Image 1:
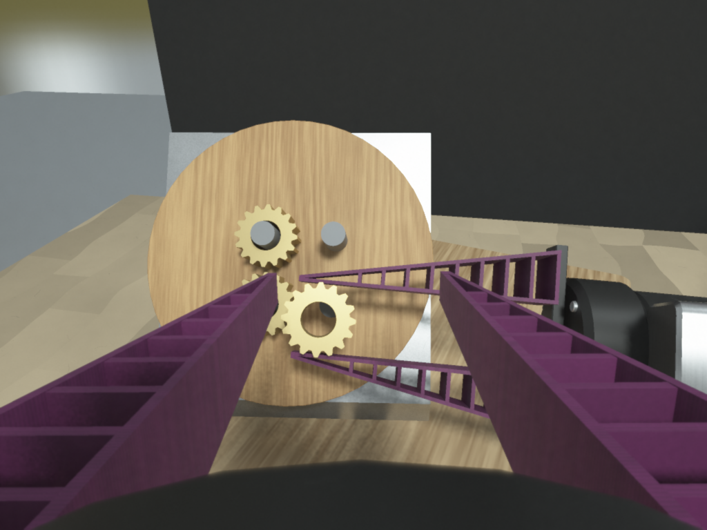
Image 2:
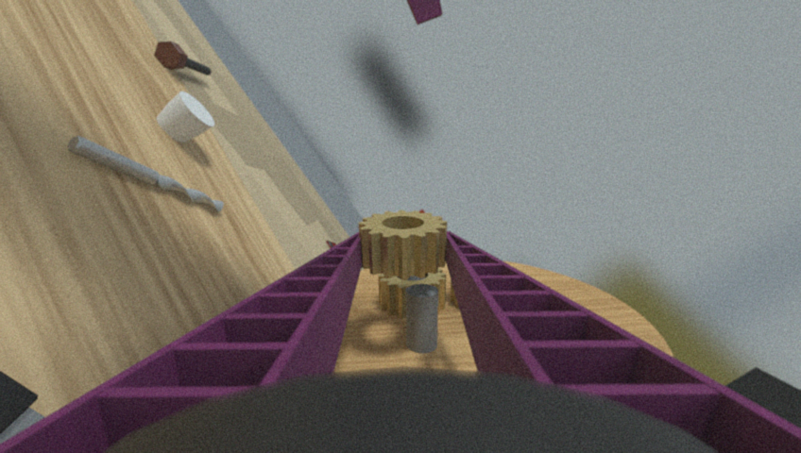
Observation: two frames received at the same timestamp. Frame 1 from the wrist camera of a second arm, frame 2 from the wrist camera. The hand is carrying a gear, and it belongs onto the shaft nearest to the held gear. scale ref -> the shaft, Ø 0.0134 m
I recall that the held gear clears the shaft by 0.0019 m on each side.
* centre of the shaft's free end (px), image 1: (331, 305)
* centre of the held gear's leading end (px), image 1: (319, 318)
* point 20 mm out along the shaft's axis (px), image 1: (328, 304)
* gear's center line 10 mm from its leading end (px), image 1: (318, 319)
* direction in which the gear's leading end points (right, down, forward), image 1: [-0.05, 0.09, 0.99]
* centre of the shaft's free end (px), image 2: (421, 290)
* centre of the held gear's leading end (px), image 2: (403, 260)
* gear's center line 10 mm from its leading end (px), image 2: (403, 238)
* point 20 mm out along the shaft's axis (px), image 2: (422, 244)
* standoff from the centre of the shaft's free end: 11.5 mm
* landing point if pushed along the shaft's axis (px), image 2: (403, 285)
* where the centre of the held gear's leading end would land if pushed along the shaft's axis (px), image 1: (321, 318)

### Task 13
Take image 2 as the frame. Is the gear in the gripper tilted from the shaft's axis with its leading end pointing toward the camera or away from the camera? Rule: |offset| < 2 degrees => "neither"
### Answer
away

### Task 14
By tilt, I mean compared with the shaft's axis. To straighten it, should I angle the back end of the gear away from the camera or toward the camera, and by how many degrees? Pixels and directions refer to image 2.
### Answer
Away from the camera, 5 degrees

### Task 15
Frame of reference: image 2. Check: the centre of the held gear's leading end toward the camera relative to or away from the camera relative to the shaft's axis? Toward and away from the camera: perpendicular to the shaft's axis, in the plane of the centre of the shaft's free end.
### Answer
away

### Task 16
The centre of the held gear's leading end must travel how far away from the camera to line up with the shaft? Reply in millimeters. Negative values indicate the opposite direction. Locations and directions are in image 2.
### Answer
-4.6

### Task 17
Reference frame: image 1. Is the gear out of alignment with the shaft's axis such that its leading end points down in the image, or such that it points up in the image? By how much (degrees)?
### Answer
0 degrees
